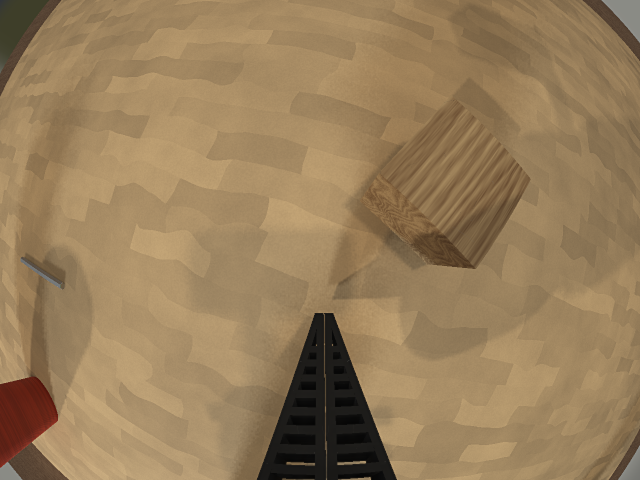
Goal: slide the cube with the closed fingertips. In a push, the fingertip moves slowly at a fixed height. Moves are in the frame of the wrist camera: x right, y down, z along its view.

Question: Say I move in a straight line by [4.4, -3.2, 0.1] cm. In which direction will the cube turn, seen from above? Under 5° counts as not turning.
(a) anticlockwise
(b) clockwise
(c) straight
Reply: a

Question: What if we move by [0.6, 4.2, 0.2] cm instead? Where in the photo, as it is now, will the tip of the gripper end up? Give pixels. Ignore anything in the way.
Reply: [336, 399]

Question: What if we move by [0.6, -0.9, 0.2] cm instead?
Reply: [338, 293]

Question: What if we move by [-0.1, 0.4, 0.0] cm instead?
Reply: [321, 326]

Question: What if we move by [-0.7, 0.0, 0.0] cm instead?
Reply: [306, 316]
